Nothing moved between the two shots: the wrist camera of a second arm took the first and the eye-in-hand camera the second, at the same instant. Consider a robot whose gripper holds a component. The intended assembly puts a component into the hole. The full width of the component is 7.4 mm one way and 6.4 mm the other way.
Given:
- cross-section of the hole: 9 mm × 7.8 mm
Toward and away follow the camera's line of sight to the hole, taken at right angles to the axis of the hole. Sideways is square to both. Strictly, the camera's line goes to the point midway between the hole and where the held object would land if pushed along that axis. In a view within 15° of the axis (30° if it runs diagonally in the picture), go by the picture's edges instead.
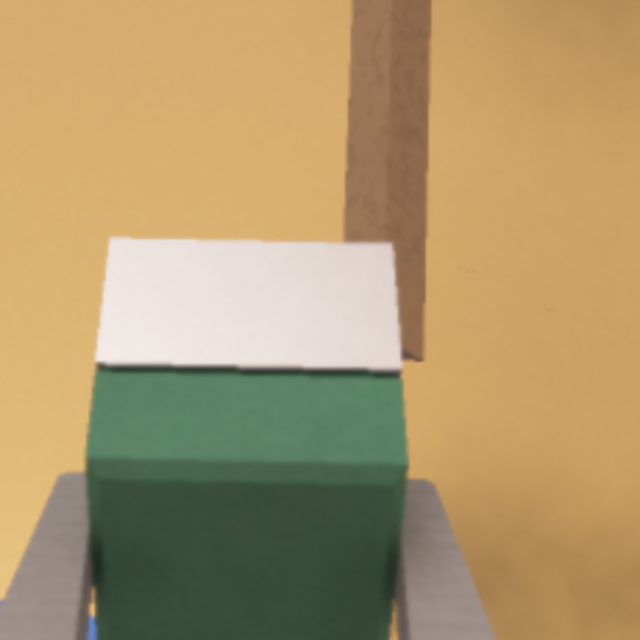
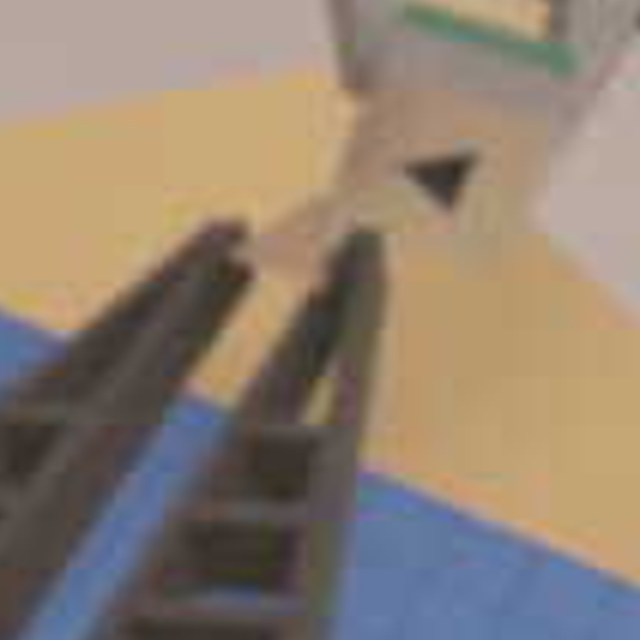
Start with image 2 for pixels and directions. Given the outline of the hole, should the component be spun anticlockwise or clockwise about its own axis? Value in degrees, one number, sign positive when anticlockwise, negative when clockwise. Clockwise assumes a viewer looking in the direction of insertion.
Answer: -27
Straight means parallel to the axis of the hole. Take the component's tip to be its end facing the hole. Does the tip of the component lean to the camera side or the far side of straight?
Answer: It leans to the far side, by 29°.
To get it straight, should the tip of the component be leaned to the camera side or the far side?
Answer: Lean it 29° to the camera side.
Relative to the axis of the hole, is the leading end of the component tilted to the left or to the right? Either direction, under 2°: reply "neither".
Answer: neither
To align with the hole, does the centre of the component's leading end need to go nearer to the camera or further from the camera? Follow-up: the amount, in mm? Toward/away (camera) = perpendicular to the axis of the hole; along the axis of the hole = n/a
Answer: nearer, 6.3 mm
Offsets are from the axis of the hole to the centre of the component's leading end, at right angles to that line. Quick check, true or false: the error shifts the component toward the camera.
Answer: False
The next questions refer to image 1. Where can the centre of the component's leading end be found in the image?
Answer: [381, 351]
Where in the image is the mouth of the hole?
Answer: [249, 339]
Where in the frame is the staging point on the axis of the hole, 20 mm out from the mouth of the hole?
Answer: [252, 186]
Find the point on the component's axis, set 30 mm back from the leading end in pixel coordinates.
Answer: [390, 40]
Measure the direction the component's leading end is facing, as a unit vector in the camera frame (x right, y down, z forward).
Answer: [-0.05, 0.94, -0.35]
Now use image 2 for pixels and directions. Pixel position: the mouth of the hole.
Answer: [443, 177]
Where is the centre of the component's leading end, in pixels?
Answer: [307, 234]
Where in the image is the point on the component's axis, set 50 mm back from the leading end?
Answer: [292, 244]
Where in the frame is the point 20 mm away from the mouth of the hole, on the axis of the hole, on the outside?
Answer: [422, 268]
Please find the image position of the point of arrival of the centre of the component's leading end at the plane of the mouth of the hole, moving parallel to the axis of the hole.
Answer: [318, 204]
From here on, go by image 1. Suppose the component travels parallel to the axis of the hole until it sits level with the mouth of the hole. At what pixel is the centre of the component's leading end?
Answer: [384, 408]
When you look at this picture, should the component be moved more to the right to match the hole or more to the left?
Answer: left
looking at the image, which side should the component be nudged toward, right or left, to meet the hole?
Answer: left
